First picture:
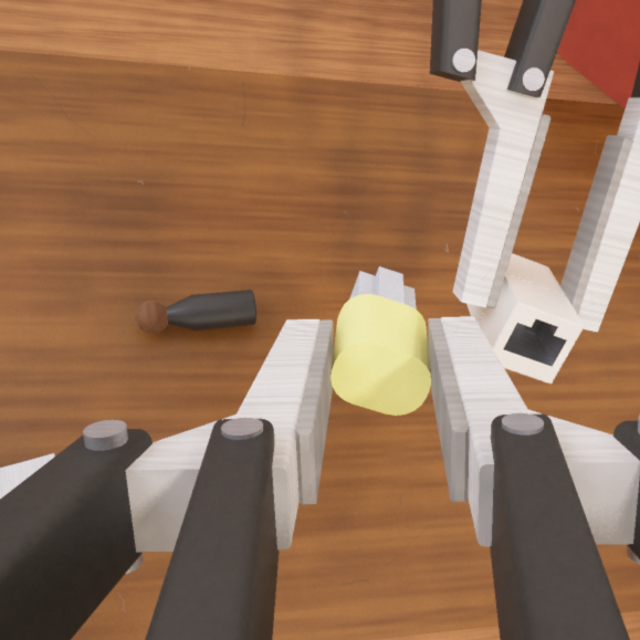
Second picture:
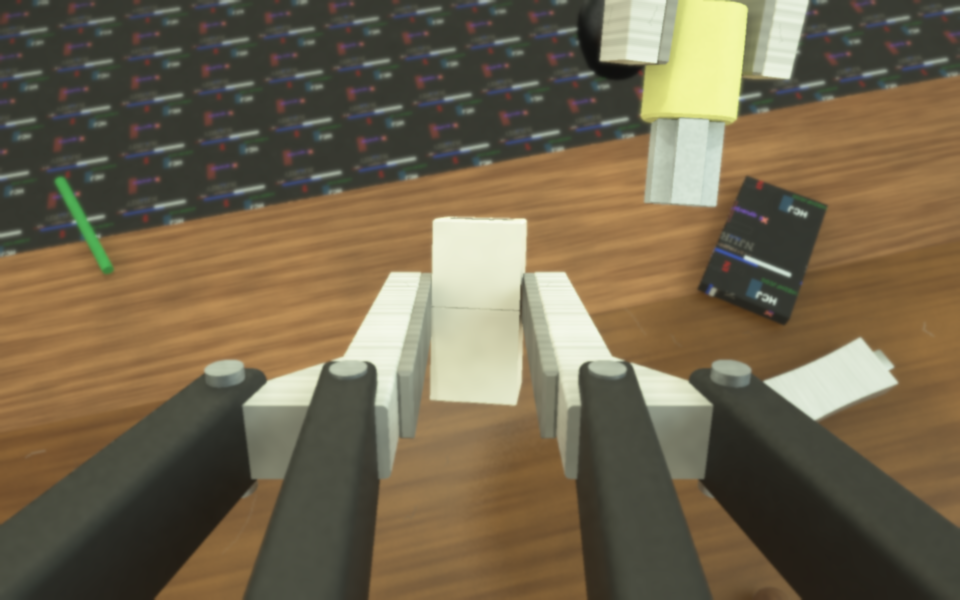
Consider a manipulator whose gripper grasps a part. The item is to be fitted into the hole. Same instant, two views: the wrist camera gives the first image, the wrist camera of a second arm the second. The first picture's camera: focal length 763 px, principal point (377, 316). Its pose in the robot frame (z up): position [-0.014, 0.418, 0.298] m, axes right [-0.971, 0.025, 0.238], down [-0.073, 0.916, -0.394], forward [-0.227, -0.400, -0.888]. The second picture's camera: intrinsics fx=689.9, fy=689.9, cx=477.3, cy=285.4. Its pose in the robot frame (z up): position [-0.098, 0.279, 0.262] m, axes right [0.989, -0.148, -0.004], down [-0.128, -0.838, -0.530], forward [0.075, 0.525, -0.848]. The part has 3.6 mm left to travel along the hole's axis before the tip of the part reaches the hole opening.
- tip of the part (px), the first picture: (381, 293)
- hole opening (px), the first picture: (534, 344)
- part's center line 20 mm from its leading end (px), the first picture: (381, 339)
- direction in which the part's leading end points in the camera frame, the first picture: [0.01, -0.43, 0.90]
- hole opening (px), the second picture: (482, 219)
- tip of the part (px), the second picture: (678, 205)
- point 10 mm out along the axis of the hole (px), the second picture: (483, 166)
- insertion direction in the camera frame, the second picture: [-0.02, 0.99, 0.13]
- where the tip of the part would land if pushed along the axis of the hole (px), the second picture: (677, 224)
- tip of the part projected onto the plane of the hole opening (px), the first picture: (381, 286)

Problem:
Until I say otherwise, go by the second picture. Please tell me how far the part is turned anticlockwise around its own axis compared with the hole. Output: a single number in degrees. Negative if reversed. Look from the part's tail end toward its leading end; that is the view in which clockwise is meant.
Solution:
+3

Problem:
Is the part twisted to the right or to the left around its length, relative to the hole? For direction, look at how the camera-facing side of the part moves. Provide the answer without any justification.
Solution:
right

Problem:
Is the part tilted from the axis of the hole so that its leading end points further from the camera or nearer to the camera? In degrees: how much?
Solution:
nearer, 1 degree

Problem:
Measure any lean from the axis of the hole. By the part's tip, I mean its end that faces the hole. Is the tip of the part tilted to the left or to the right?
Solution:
The tip is tilted to the left.

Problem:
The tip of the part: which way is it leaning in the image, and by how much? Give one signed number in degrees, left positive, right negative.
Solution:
2°

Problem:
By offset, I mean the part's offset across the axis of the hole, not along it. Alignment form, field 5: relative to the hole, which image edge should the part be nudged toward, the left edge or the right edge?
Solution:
Left edge

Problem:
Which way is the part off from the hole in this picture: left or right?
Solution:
right

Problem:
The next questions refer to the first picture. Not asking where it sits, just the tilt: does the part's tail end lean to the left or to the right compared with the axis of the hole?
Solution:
left

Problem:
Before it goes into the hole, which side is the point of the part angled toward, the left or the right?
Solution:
It's angled toward the right.
